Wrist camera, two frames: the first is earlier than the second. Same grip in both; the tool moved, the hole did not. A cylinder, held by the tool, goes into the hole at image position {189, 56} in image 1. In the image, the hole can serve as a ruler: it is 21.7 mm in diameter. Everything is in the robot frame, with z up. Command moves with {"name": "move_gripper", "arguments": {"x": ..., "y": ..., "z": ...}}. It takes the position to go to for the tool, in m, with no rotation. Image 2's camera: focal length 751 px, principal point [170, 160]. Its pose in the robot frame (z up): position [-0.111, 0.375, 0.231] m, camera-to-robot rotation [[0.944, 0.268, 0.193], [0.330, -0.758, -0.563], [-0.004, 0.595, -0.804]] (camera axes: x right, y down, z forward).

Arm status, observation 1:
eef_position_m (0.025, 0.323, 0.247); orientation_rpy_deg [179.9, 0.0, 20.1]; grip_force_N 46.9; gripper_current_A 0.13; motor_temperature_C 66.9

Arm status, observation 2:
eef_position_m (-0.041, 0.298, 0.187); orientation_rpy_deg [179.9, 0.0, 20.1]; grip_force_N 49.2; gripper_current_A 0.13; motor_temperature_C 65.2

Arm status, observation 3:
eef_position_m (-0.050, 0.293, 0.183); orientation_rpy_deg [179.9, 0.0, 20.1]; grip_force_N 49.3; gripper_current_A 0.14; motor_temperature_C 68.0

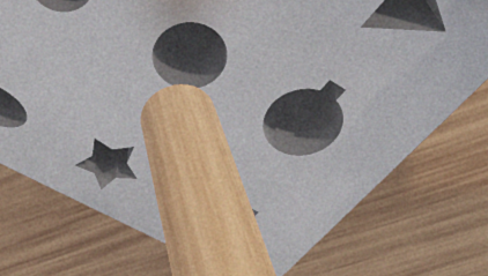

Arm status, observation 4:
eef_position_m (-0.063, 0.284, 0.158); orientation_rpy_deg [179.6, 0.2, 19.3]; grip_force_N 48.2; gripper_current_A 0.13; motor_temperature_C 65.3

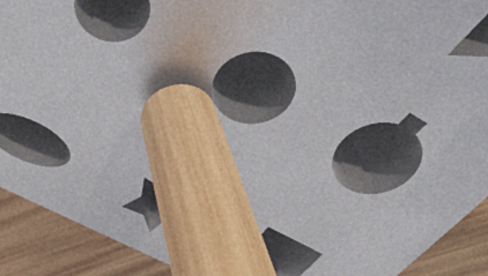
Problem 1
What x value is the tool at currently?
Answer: -0.063

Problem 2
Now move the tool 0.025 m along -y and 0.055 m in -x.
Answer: {"name": "move_gripper", "arguments": {"x": -0.118, "y": 0.259, "z": 0.158}}
